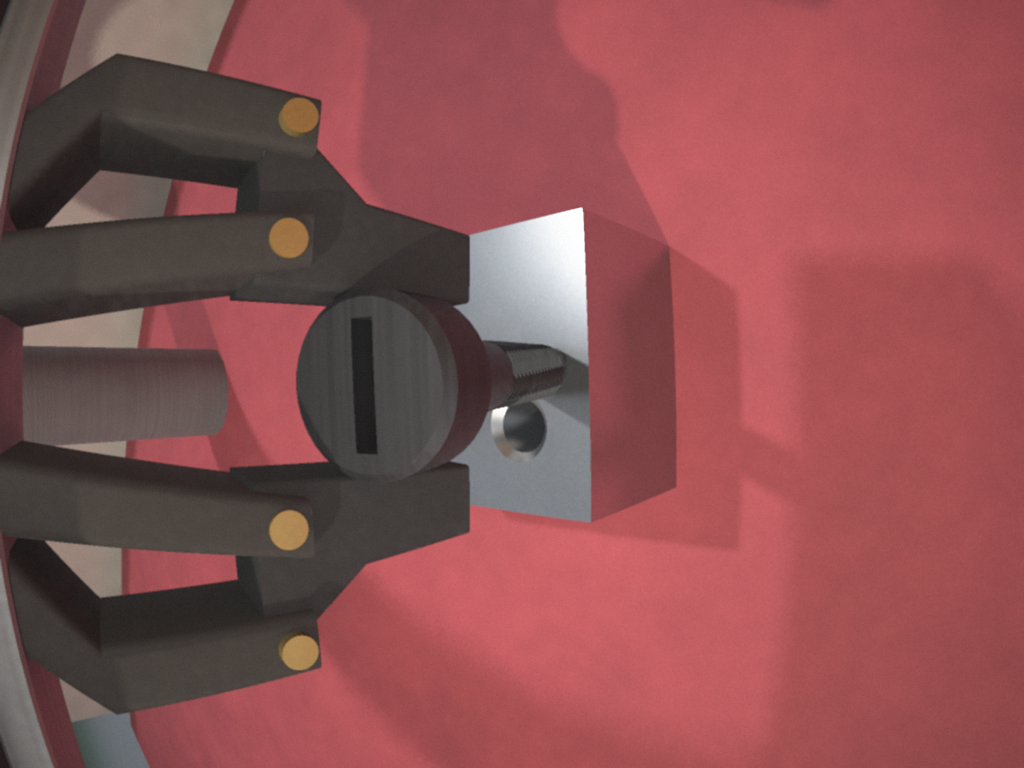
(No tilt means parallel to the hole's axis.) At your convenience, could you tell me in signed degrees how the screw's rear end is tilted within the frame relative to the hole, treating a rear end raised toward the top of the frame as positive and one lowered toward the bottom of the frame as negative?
-2.9°

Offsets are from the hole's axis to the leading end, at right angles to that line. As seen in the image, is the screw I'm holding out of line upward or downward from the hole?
upward

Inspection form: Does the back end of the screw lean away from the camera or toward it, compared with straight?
The back end leans 19.0° toward the camera.

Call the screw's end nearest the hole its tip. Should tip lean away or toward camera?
toward

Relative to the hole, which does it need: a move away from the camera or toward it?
away
